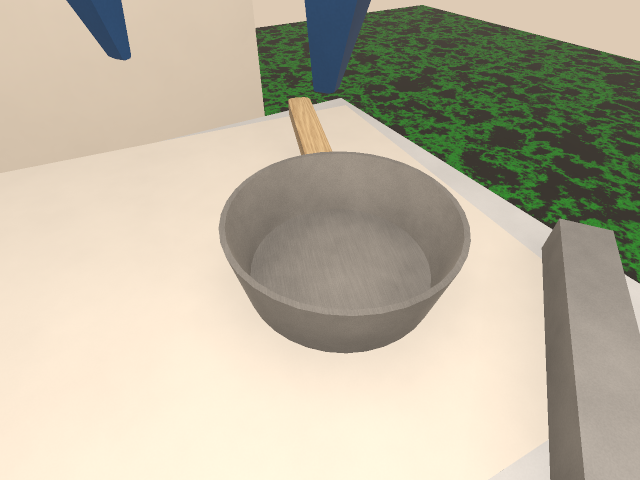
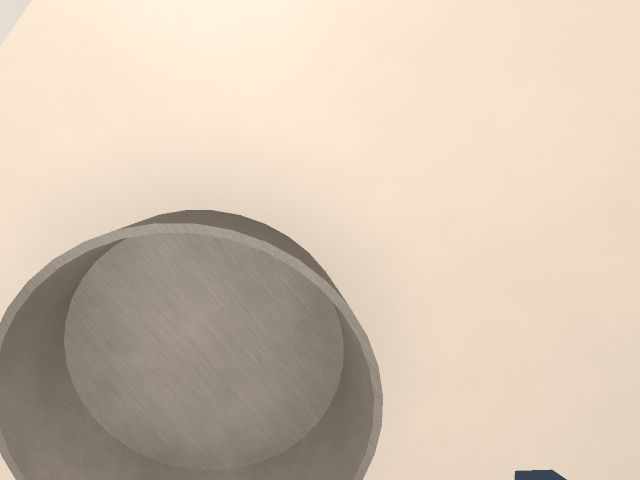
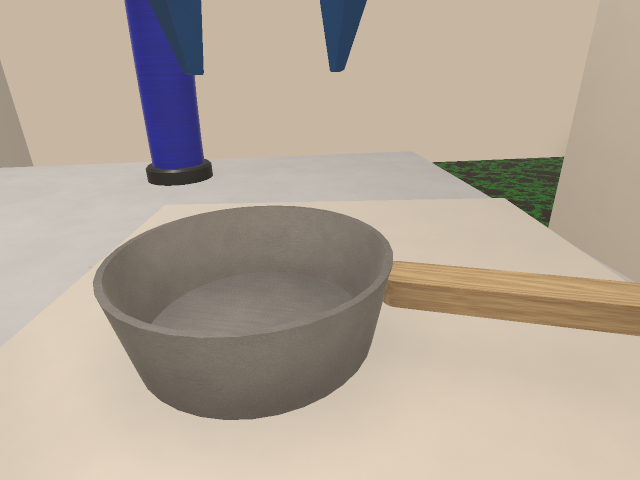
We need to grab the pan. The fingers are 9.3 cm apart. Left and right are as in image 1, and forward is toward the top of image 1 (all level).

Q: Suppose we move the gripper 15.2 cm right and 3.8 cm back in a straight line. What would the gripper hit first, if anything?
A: Nothing
